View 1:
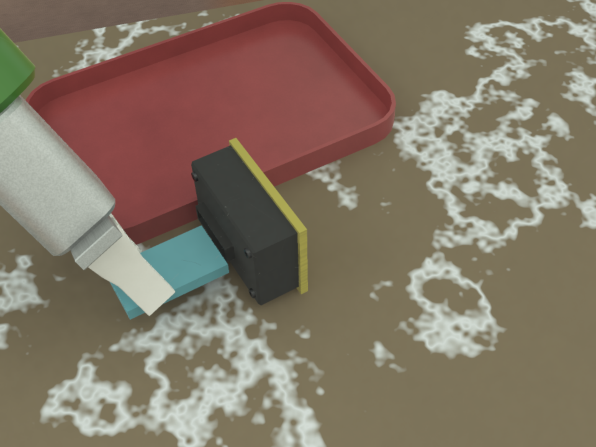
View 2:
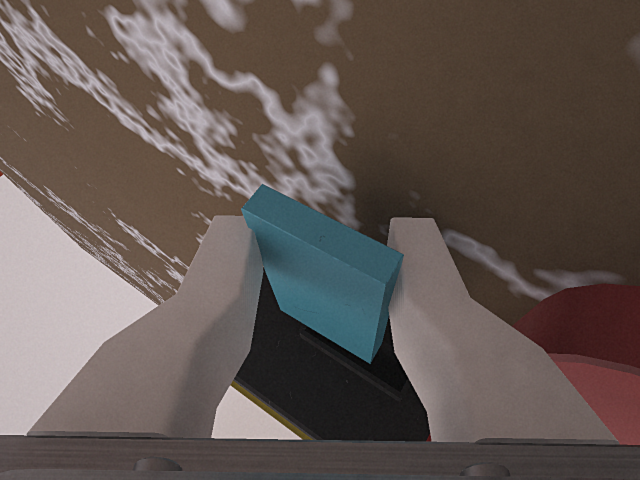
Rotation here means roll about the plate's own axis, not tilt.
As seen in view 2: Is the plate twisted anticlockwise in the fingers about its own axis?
No
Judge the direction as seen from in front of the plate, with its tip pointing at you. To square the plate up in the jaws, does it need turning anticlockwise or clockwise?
Clockwise
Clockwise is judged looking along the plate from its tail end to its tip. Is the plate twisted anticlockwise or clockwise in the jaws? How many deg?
Clockwise, 31 degrees
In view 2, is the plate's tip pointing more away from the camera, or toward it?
Away
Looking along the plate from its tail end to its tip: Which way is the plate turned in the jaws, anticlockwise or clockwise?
Clockwise
